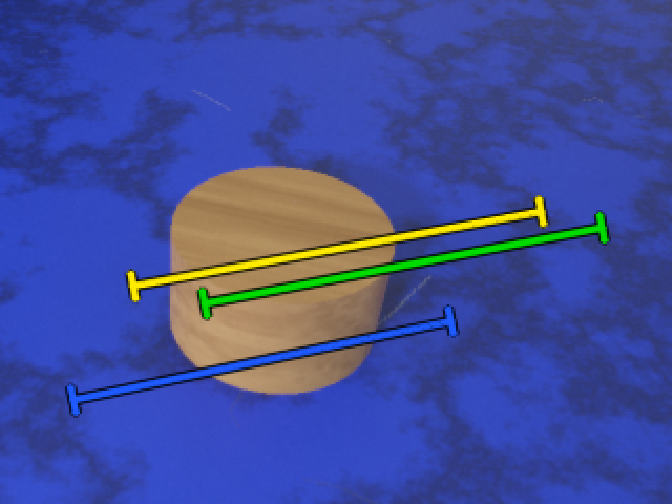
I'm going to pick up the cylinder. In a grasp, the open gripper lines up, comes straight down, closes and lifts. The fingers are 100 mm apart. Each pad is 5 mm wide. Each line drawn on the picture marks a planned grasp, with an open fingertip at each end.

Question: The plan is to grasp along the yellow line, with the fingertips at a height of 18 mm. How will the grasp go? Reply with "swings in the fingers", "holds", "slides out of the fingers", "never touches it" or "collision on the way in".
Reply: holds
